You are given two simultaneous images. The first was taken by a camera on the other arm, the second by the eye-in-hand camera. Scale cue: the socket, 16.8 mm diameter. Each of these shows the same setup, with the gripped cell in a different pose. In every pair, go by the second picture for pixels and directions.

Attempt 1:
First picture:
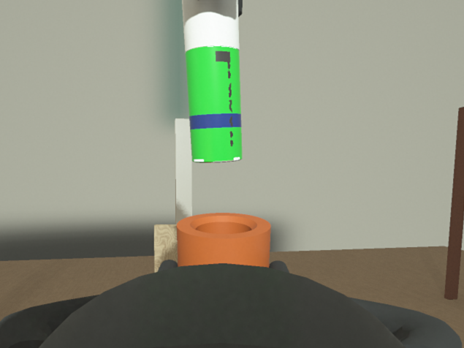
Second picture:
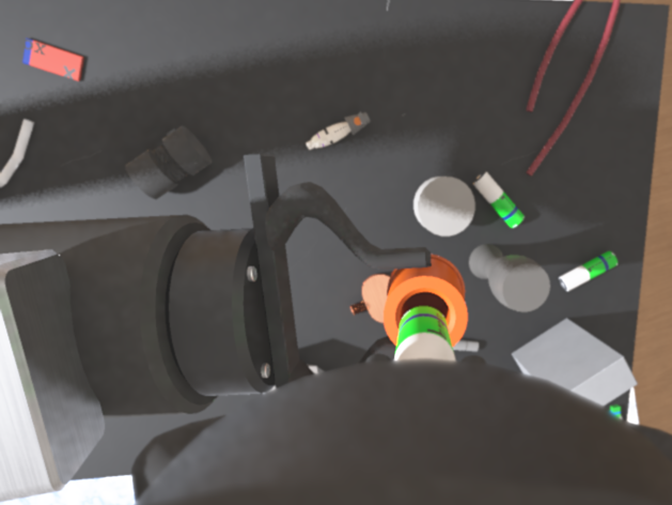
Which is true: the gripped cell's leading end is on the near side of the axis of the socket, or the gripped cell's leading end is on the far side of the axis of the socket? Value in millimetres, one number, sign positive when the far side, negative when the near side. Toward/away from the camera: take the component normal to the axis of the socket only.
-2
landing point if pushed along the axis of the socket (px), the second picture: (424, 311)

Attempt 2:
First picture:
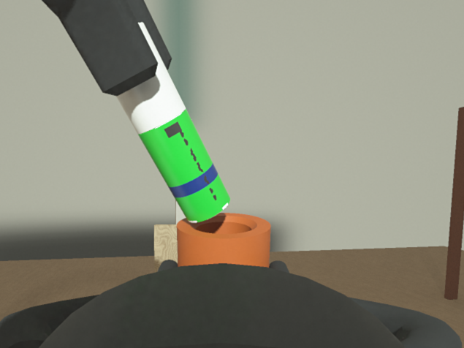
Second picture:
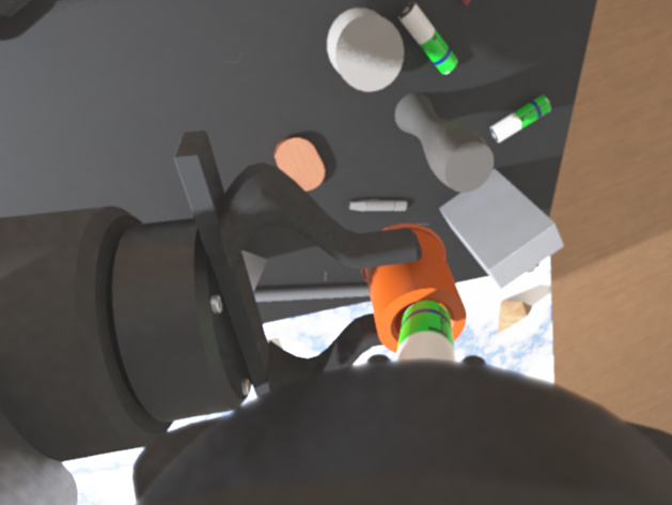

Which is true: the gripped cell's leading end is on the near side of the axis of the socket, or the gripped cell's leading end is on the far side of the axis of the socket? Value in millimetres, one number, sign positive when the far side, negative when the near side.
-4
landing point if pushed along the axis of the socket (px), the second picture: (423, 313)

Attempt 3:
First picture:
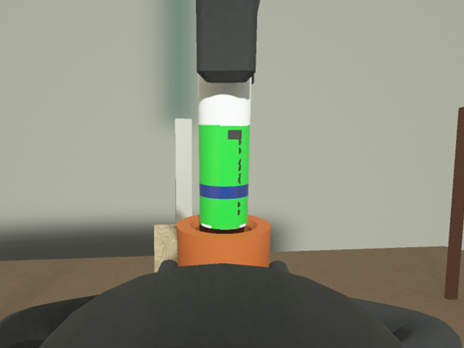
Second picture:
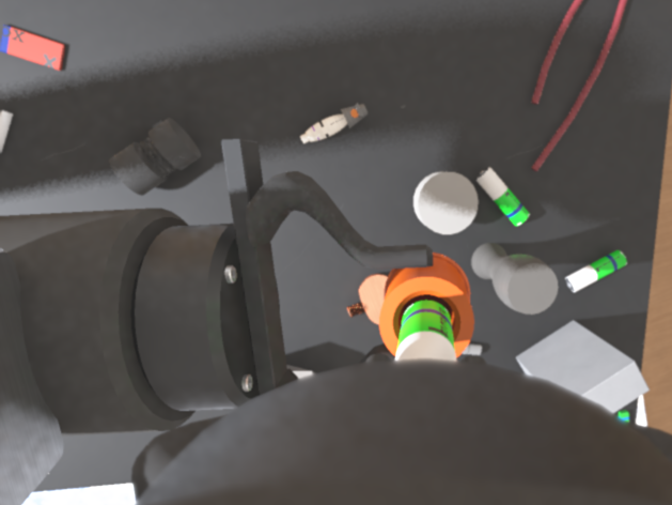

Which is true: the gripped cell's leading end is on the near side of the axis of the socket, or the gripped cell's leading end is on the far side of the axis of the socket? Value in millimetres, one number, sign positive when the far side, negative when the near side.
0
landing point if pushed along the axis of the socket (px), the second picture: (426, 323)

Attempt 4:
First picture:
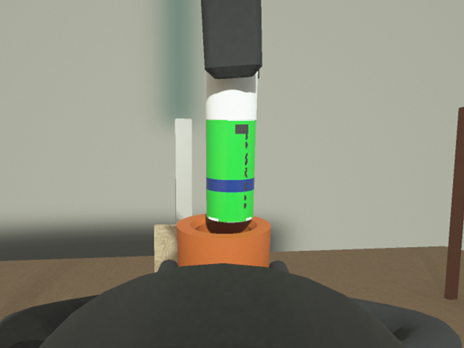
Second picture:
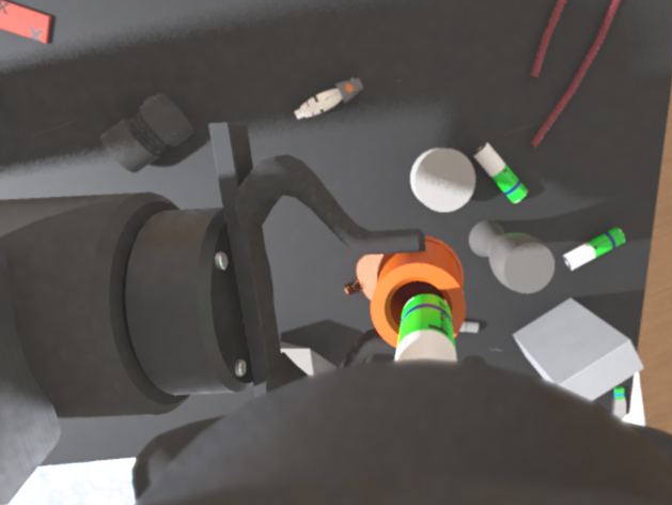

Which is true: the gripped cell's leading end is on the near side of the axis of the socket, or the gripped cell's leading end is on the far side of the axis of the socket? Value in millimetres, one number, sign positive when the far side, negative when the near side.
2
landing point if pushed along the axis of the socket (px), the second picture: (426, 315)
